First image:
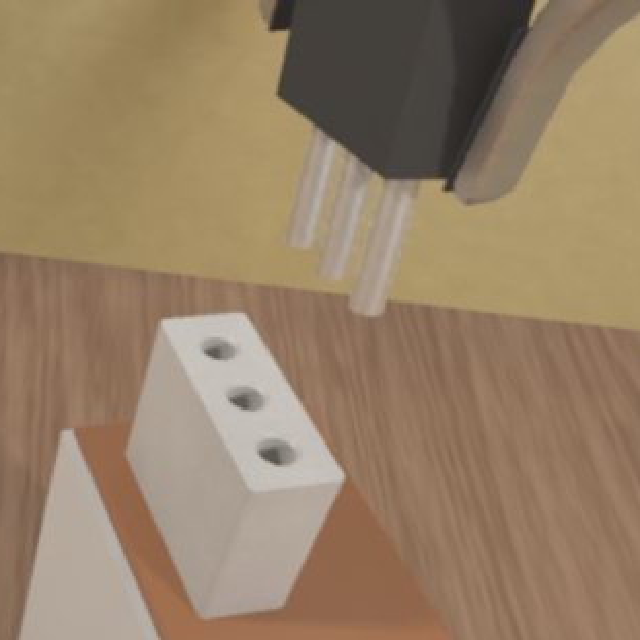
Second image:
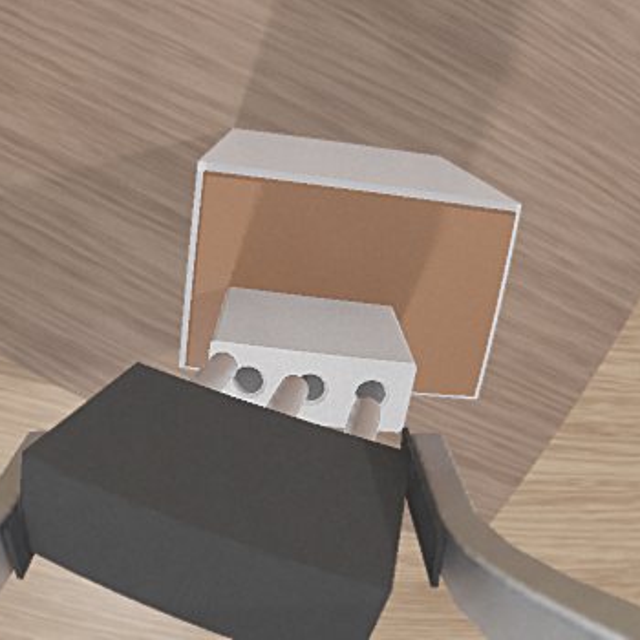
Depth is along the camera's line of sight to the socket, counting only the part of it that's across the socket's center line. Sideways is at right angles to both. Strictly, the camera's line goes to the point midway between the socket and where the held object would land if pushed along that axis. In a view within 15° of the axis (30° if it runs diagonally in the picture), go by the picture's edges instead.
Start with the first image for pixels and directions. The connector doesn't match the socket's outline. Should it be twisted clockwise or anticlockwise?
anticlockwise
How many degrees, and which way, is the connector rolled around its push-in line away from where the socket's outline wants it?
6° clockwise.
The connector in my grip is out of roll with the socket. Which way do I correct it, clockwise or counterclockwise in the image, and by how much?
Counterclockwise, by 6°.
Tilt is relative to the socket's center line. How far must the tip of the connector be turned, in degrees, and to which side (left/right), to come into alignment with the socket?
6 degrees, left
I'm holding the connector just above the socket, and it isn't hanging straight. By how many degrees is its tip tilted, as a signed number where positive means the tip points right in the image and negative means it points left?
6°
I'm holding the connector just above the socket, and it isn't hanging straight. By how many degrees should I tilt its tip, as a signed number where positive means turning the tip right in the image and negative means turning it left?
-6°
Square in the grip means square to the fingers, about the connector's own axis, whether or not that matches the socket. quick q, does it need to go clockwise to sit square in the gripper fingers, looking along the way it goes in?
no
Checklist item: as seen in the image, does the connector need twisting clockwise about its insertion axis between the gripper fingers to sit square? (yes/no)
No
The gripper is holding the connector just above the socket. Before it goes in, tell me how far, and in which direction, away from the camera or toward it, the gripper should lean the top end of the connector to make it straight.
12 degrees, toward the camera
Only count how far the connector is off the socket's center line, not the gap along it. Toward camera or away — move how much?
9.4 mm toward the camera.
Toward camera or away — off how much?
9.4 mm away from the camera.
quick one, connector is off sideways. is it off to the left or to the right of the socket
to the right
